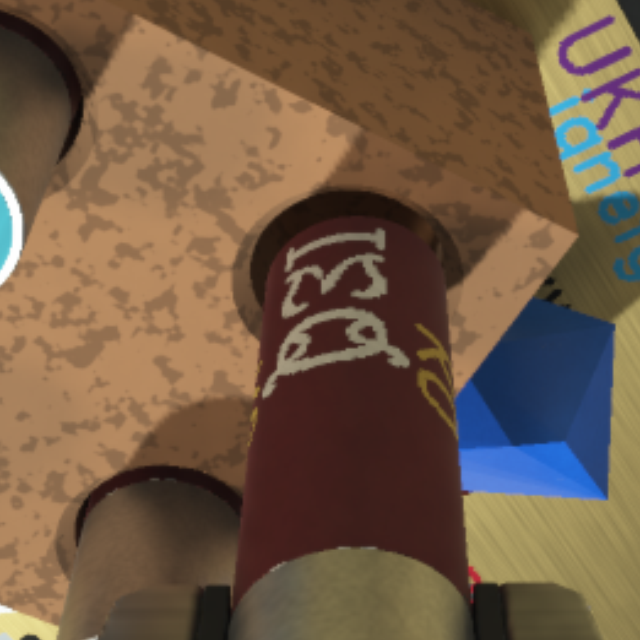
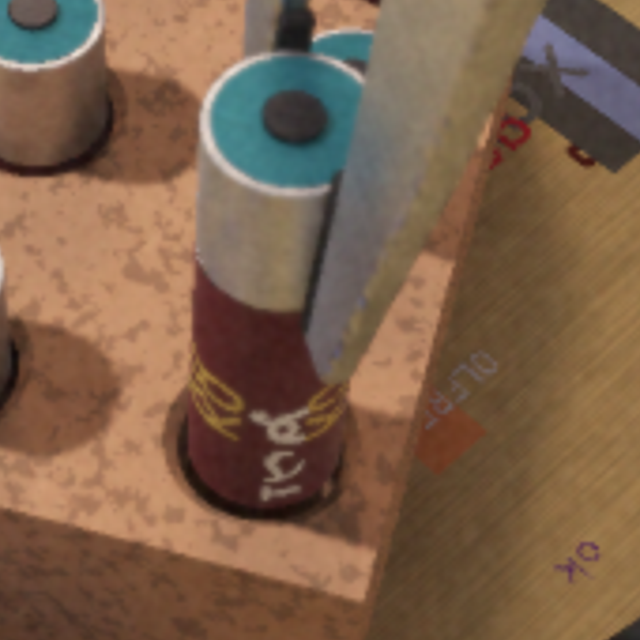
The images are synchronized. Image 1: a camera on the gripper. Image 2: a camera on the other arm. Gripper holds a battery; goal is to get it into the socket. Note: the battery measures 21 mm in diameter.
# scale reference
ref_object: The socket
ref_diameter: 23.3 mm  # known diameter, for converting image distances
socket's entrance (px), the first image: [347, 283]
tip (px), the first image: [356, 289]
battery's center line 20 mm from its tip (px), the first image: [354, 410]
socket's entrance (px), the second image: [261, 440]
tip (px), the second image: [263, 442]
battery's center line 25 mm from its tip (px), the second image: [273, 342]
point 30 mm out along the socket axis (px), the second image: [272, 319]
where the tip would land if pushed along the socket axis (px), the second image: [263, 446]
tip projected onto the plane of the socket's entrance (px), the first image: [356, 282]
